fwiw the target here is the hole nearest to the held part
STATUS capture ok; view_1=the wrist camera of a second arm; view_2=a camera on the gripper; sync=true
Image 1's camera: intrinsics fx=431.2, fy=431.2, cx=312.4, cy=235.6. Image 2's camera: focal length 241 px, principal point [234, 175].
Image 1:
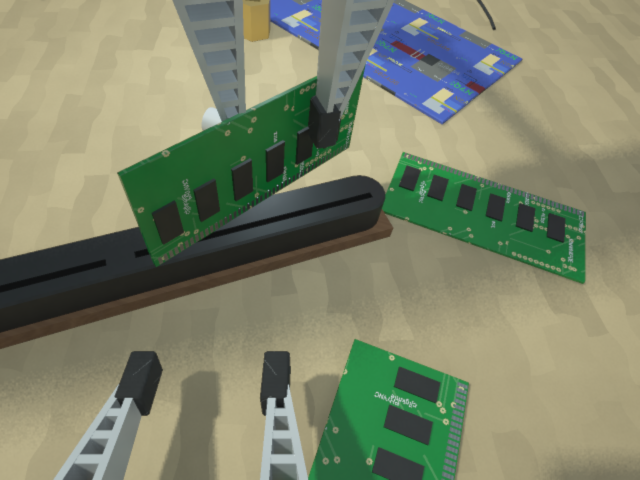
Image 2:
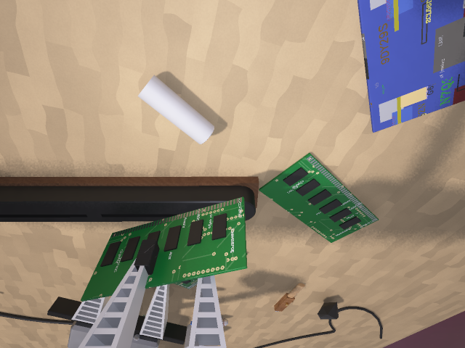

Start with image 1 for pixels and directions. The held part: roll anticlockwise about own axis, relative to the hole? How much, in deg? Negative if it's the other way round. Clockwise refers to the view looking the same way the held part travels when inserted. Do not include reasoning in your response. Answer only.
22

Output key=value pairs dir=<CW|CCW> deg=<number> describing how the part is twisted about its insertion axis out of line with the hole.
dir=CCW deg=22

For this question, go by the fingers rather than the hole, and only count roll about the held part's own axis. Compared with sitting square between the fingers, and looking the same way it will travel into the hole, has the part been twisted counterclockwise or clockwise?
counterclockwise

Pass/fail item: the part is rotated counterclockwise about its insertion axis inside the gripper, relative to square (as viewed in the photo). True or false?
True

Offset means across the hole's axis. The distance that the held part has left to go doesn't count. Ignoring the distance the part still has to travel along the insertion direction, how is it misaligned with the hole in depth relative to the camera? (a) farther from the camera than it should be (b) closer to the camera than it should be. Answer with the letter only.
a

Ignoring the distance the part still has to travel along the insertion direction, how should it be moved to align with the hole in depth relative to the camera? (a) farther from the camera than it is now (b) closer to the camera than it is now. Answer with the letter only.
b

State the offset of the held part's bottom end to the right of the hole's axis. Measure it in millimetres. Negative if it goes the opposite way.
0.6

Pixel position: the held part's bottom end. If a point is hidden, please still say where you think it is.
[263, 198]

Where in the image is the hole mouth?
[262, 222]

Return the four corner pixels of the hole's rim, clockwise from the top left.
[137, 250], [367, 192], [370, 197], [138, 257]

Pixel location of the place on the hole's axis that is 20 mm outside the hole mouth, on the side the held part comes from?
[262, 186]

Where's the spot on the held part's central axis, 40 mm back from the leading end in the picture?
[262, 111]

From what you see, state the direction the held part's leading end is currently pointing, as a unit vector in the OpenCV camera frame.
[-0.08, 0.59, 0.81]

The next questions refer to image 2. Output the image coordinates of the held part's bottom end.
[173, 216]

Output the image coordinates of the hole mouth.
[173, 215]

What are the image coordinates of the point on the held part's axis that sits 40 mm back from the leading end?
[157, 280]

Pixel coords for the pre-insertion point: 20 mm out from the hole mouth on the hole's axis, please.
[166, 242]

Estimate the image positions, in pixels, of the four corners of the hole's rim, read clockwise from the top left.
[102, 214], [243, 214], [242, 216], [104, 217]

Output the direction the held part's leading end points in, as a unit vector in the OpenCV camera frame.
[0.00, -0.64, 0.77]

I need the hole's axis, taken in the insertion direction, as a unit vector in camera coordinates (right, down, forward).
[0.00, -0.64, 0.76]

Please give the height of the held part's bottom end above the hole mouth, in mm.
6.0 mm

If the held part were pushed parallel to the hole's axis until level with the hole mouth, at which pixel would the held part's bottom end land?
[175, 209]

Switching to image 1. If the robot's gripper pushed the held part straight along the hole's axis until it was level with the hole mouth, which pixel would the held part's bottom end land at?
[263, 209]
